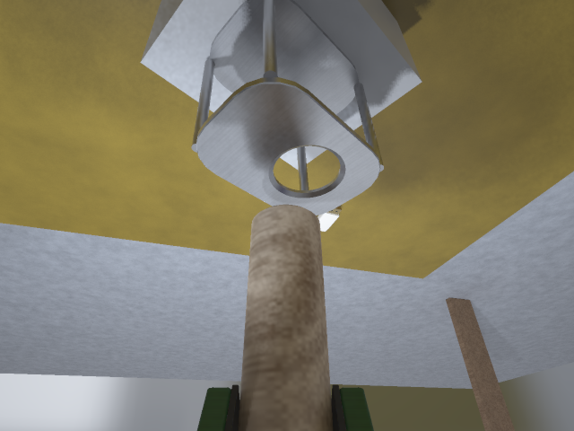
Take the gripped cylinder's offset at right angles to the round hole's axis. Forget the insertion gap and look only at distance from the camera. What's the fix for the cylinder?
Move it toward the camera.

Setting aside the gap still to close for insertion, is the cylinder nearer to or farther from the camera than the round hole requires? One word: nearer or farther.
farther

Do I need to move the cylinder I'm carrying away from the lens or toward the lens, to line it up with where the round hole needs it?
I need to move it toward the lens.

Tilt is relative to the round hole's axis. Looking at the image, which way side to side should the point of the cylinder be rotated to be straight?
Left

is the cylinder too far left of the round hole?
yes
